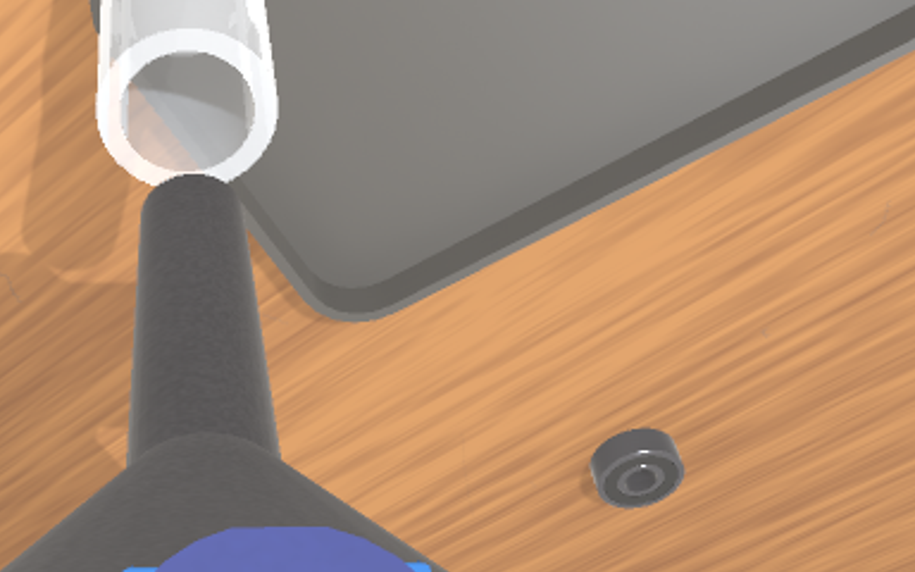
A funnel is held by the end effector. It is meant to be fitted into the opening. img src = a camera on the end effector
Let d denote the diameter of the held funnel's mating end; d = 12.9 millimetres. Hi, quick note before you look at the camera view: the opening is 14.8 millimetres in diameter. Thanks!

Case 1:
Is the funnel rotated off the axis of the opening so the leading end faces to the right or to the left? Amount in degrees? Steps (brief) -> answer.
Leading end at [192, 217]
30 mm back along its center line: [202, 428]
If it were straight, that would be at [202, 428]
The difference has a component of 0.0 px to the right
At about 11.89 px/mm, that's 0.0 / 11.89 = 0.0 mm
Its rear end leans asin(0.0 / 30) = 0° that way
Answer: 0°
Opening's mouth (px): [187, 113]
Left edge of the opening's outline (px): [120, 117]
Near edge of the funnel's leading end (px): [190, 173]
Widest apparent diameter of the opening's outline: 135 px
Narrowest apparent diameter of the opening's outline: 120 px
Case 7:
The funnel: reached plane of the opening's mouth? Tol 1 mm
No
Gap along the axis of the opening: 19.3 mm
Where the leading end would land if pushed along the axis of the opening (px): [187, 113]
